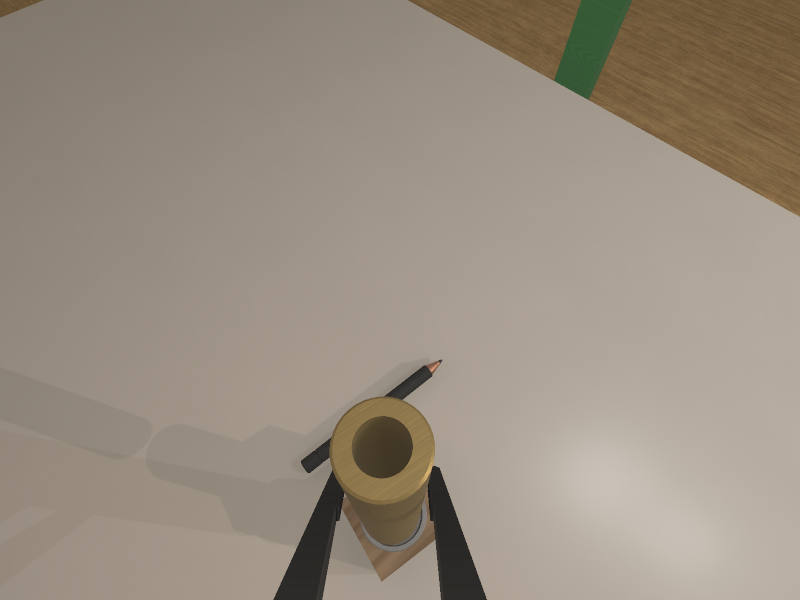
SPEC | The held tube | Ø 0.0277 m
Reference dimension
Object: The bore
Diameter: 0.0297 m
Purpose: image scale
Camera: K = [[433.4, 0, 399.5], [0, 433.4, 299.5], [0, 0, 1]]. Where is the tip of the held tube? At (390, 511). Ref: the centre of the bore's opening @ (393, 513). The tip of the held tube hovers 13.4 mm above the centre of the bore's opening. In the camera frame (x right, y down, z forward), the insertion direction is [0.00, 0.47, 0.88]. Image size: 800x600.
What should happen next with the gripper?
Swing the held tube's top 6 degrees toward the bottom of the picture, pivoting on its tip. Shift the held tube 1.1 mm right. Then push it straight in.
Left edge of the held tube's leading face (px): (361, 511)
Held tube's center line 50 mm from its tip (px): (388, 492)
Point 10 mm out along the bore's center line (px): (393, 512)
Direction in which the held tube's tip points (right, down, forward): [0.00, 0.56, 0.83]
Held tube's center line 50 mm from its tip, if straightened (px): (387, 506)
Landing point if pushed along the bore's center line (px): (391, 512)
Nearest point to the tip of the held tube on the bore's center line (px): (392, 512)
